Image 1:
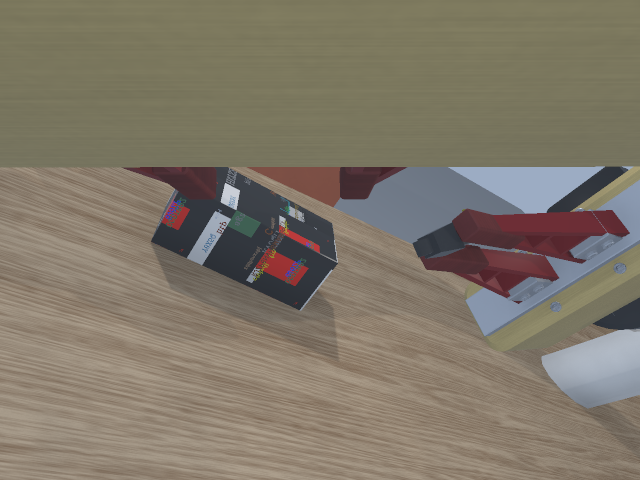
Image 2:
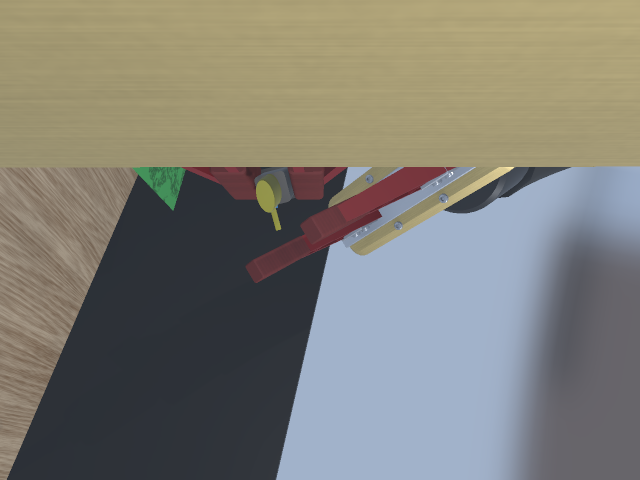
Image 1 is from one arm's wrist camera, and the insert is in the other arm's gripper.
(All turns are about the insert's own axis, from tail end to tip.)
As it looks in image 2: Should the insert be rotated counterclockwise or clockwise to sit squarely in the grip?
clockwise
